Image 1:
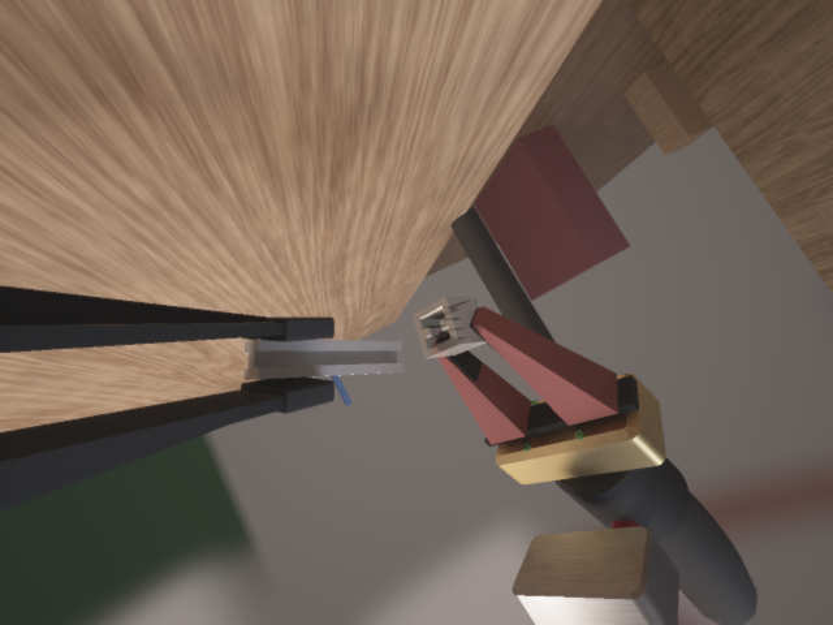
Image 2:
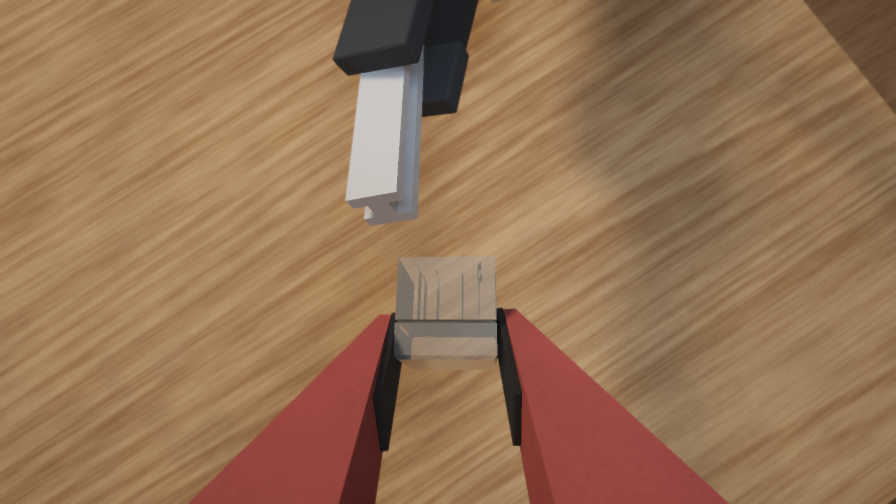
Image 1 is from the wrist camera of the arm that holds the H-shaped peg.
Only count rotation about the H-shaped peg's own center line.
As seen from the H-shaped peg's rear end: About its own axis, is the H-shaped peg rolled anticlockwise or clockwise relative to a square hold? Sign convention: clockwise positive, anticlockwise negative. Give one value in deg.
-8.7

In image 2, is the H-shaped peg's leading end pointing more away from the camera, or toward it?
Toward

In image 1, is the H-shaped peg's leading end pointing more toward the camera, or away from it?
Away

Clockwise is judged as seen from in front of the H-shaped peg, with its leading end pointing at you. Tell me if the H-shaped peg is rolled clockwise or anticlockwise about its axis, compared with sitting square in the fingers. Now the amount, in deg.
Clockwise, 8.7°

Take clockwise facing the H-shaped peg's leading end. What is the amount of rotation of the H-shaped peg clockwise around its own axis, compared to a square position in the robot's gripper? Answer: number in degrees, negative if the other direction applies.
8.7

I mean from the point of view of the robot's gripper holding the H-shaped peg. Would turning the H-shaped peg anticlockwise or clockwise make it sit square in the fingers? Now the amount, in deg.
Clockwise, 8.7°
